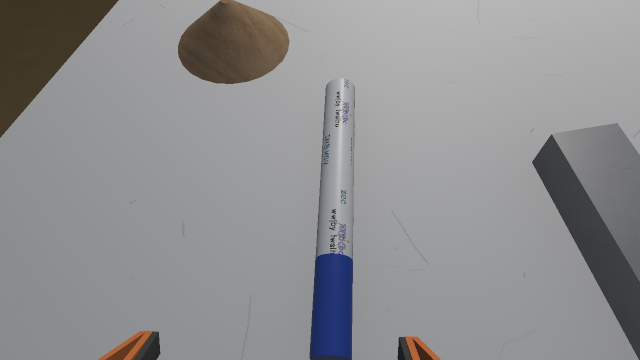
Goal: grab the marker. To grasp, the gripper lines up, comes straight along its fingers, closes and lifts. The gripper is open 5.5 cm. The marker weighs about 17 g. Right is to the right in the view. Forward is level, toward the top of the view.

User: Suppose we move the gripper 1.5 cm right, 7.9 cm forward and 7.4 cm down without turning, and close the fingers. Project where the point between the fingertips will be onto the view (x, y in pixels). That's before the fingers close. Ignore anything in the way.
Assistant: (332, 203)

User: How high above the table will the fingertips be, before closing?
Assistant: 0.8 cm

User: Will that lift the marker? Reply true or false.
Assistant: true
